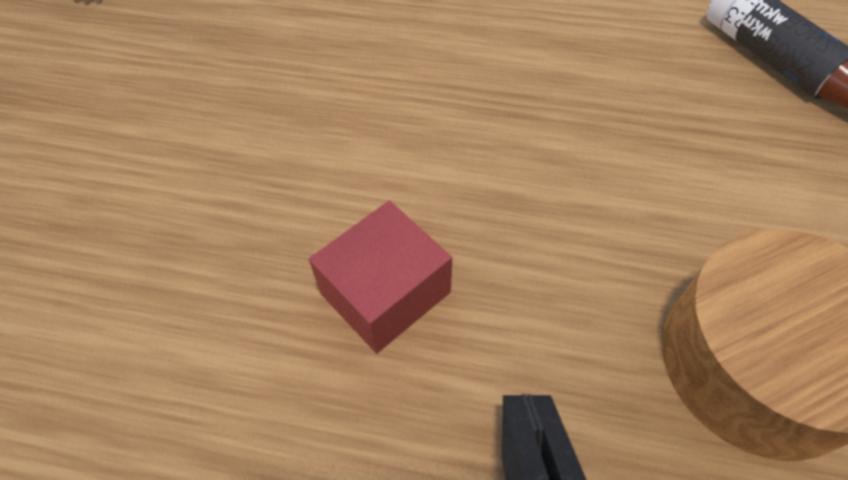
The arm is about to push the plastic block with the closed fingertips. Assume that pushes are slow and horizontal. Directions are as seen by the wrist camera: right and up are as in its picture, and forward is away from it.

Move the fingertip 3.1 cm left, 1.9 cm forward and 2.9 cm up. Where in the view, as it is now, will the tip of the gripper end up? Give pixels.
(400, 301)

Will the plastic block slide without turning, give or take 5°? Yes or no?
Yes
